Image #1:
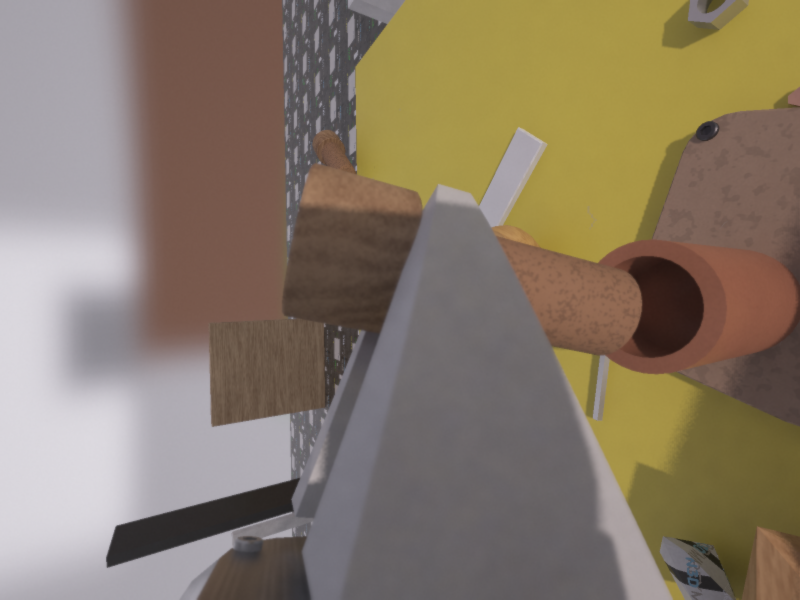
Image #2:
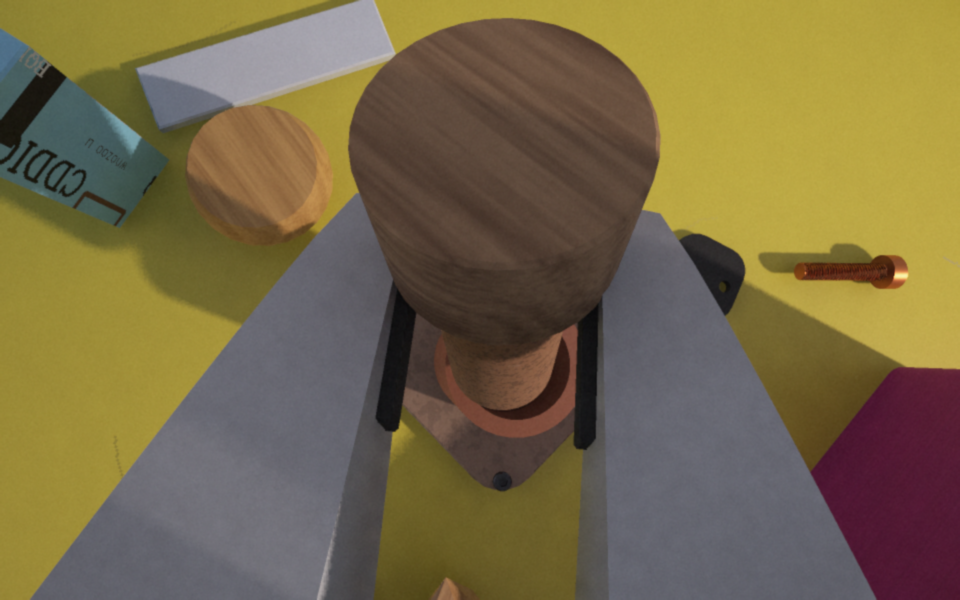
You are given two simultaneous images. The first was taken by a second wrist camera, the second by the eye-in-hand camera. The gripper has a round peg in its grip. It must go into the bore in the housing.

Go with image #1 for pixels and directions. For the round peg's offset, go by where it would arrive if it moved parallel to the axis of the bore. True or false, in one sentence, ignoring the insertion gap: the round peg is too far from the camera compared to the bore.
True, it is too far from the camera.
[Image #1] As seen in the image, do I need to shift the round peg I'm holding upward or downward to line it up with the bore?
upward
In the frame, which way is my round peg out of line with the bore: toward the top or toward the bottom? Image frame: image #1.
bottom
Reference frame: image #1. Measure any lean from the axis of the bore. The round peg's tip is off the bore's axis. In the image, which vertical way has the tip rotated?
Down
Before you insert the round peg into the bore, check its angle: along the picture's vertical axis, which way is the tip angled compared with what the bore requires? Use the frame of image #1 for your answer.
Down
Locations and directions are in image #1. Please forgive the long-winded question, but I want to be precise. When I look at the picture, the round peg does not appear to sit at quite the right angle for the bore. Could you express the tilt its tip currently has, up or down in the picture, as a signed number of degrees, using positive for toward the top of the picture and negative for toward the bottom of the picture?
-14°
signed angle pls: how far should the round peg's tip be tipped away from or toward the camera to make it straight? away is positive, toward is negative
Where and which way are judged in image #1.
+16°
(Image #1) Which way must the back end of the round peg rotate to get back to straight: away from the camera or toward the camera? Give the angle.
Toward the camera, 16°
